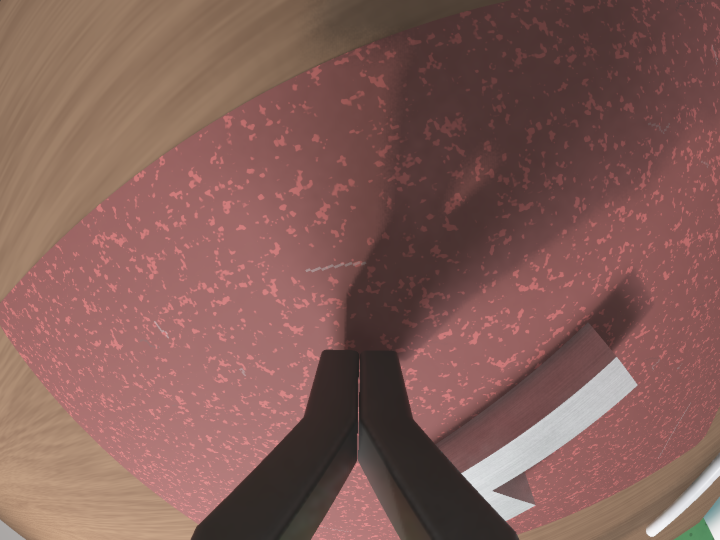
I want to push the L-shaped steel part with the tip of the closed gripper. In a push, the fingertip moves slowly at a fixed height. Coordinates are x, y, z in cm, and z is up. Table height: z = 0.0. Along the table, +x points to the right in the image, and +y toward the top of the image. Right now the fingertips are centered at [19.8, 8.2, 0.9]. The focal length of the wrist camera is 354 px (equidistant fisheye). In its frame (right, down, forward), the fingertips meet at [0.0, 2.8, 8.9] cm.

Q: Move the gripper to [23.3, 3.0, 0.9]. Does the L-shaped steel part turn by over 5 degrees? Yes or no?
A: Yes

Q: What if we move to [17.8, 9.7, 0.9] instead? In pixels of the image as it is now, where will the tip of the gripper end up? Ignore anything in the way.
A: [276, 332]

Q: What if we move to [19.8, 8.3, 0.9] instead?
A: [359, 377]

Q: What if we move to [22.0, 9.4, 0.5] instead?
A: [447, 330]

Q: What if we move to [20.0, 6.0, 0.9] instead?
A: [366, 429]
